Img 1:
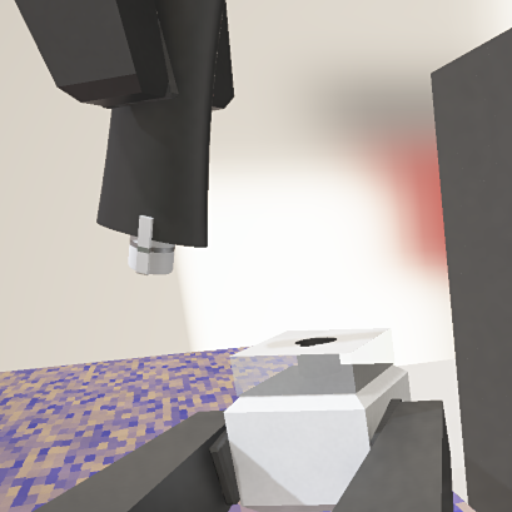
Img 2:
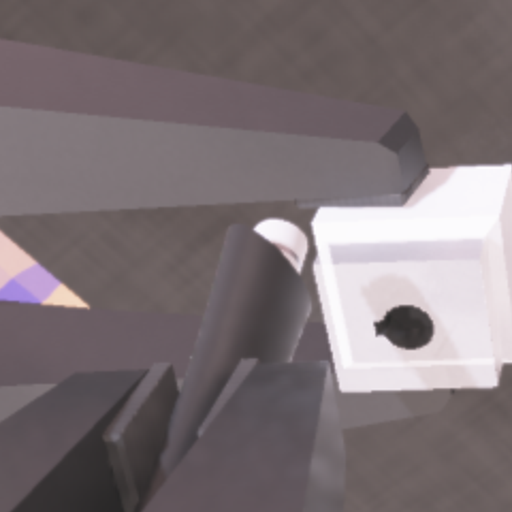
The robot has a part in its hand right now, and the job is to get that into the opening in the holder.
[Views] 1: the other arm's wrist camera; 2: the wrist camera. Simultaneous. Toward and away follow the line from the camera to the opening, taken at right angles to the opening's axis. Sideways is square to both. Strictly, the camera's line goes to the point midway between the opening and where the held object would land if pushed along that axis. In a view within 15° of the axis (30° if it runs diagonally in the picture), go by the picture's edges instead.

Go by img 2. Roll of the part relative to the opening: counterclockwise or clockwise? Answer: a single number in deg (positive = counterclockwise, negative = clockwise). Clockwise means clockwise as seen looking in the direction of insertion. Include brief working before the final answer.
Across its tip, its midline runs from (254, 242) to (309, 233)
Matched to the opening, that would run from (251, 237) to (311, 238)
So it's rolled about 12° counterclockwise
So: 12
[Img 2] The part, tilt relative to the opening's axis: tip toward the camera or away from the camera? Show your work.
If it were straight, the part would be seen about 31° from end-on
It's seen about 49° from end-on
Its back end leans 49 - 31 = 18° away from the camera, so its tip points toward the camera
So: toward
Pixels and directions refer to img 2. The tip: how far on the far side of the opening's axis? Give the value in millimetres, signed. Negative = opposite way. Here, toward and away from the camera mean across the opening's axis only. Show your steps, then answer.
Img 2: tip at (281, 237), opening at (408, 327)
Img 1: tip at (150, 268), opening at (316, 341)
Let g be the gap along the axis, d the offset away from img 2's camera, and s the offset to the right in img 2
s ≈ -16.0 mm
In img 2 it looks -4.7 mm out along the axis: 0.54 g + 0.84 d + 0.08 s = -4.7
In img 1 it looks 12.1 mm out along the axis: 0.98 g - 0.14 d + 0.11 s = 12.1
Solving: g = 12.4 mm, d = -12.1 mm
So: -12.1
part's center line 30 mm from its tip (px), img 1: (168, 37)
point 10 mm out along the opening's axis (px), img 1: (306, 274)
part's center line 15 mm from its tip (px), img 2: (244, 350)
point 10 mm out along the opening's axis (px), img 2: (392, 373)
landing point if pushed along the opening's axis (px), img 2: (309, 186)
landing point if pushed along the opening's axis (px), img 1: (168, 356)
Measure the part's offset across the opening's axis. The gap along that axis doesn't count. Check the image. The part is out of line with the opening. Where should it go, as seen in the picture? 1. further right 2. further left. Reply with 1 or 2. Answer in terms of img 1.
1
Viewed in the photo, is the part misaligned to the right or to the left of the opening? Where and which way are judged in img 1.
Left
